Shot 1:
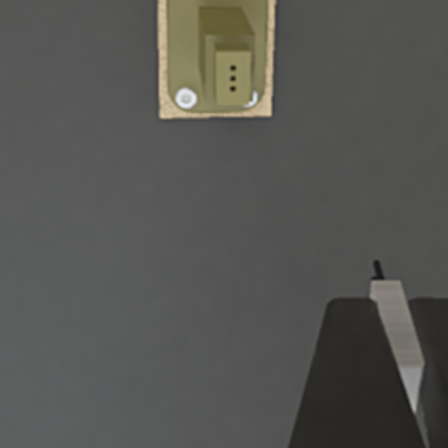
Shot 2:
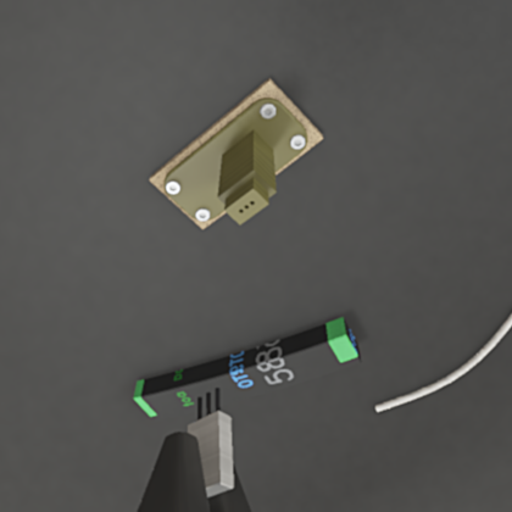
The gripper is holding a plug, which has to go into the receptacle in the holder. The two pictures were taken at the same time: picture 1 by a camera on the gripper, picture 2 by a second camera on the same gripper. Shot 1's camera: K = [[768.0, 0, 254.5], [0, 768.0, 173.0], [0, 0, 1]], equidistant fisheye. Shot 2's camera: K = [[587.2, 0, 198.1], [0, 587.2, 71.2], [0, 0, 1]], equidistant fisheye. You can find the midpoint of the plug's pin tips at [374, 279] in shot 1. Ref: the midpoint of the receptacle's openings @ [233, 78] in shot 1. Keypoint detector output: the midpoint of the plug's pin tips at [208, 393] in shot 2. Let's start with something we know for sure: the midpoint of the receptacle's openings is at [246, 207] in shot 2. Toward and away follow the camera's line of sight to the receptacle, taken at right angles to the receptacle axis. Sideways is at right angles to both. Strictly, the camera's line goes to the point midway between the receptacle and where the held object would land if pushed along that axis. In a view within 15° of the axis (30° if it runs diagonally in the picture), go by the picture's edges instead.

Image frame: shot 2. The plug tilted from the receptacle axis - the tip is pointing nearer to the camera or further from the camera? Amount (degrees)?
5° nearer
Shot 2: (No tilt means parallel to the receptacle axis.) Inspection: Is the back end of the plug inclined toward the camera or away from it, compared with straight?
The back end is inclined 5° away from the camera.
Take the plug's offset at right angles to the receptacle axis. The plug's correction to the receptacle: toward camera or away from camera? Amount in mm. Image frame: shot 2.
Away from camera, 8 mm.
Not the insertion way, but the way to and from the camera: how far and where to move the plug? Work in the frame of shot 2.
8 mm farther from the camera
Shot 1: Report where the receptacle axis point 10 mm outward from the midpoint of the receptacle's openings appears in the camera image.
[237, 91]
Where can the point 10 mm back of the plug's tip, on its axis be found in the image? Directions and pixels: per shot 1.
[385, 322]
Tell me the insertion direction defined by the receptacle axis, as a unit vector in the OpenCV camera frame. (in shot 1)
[-0.12, -0.41, 0.90]
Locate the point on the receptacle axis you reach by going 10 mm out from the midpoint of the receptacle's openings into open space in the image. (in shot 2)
[246, 223]
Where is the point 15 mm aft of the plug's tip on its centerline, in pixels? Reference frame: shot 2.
[209, 453]
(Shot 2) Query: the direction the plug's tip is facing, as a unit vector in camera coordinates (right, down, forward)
[0.00, -0.42, 0.91]
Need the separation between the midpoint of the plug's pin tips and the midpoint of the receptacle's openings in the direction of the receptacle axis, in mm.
88
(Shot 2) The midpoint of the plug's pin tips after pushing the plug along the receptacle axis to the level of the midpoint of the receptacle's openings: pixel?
[226, 186]
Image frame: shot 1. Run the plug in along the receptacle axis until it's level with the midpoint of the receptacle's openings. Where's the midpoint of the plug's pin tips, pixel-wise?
[277, 79]
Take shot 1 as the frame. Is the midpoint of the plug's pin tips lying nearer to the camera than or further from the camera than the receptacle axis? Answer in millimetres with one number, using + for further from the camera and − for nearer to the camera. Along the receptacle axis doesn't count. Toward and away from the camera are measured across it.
4
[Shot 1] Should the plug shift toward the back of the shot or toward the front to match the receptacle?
Toward the front
